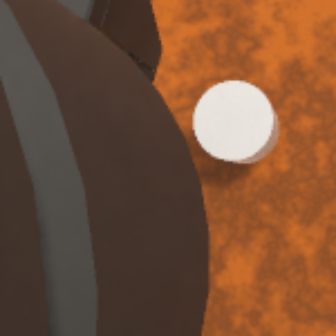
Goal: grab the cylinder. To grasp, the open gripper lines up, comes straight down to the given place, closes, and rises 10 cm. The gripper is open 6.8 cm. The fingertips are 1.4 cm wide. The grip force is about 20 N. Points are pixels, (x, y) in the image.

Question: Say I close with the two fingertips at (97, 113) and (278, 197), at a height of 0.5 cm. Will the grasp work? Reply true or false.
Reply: false
